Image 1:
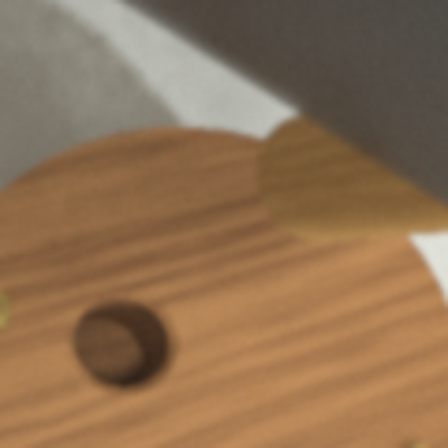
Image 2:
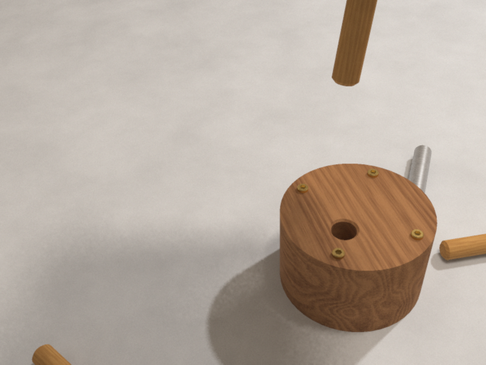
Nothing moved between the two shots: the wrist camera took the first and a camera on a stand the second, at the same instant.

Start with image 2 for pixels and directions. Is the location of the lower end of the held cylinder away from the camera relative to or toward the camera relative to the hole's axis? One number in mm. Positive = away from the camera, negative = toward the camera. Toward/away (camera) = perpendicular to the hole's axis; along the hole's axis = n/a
2.6
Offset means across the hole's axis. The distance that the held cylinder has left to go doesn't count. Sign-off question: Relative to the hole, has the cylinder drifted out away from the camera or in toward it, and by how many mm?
Out away from the camera, 2.6 mm
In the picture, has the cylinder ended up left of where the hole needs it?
Yes
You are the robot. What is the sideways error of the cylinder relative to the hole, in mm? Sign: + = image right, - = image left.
-6.1 mm
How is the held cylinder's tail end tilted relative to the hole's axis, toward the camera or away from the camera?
away
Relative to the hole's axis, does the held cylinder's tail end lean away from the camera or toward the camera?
away
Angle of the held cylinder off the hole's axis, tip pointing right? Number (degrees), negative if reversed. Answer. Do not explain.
-6
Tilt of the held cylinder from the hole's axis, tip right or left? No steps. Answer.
left
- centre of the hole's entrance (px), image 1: [123, 341]
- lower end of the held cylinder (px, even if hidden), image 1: [307, 179]
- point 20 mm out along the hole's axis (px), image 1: [148, 324]
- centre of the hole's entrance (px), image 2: [344, 229]
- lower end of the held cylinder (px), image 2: [344, 82]
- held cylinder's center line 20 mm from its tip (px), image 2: [354, 35]
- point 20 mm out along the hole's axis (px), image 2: [347, 200]
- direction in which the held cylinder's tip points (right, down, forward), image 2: [-0.11, 0.86, 0.50]
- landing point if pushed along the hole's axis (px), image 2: [332, 224]
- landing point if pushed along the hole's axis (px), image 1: [146, 304]
